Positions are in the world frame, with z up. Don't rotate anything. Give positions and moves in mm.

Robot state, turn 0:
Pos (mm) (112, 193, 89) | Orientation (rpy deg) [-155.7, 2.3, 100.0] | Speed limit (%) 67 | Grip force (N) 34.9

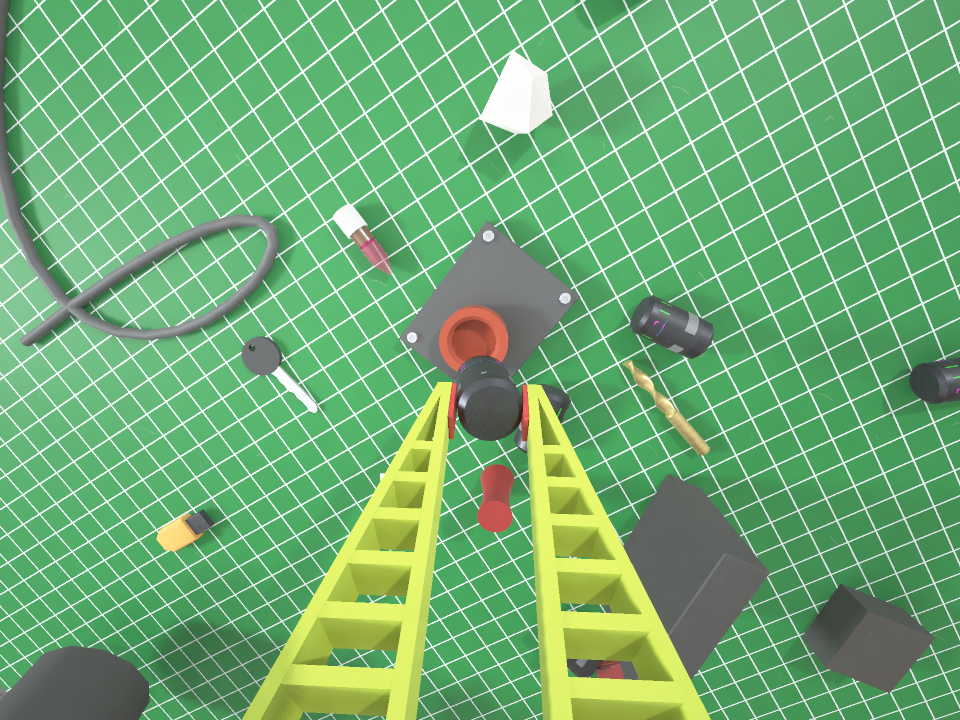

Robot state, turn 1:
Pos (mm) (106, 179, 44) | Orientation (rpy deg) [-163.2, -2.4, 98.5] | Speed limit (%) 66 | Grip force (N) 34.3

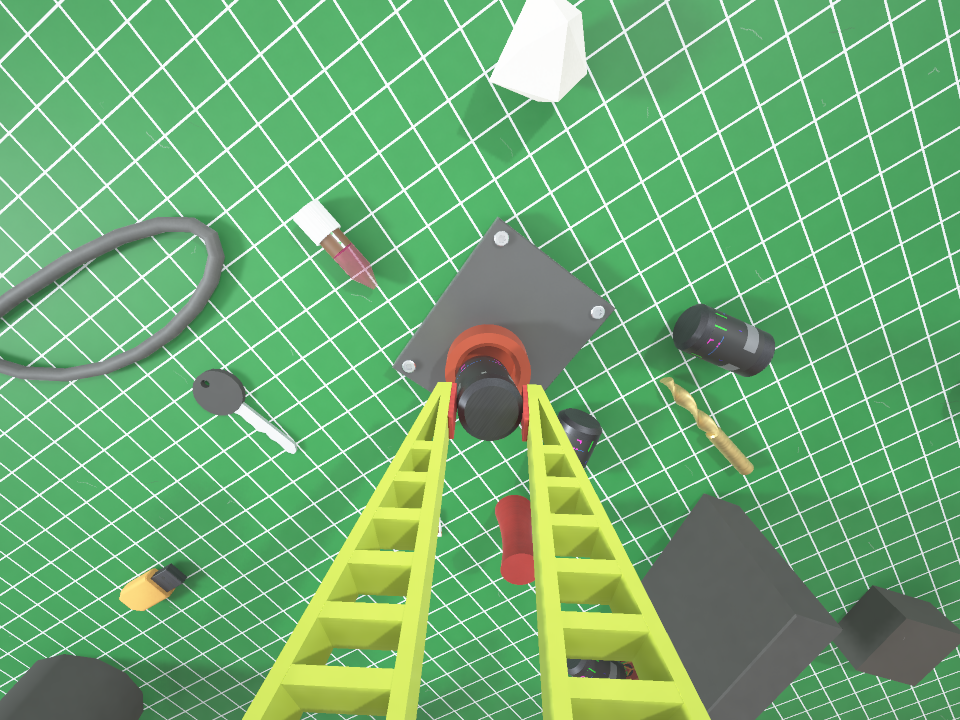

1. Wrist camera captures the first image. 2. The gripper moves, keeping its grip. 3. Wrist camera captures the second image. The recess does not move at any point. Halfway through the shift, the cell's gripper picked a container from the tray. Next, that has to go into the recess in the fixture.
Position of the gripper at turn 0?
(112, 193, 89)

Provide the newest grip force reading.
34.3 N
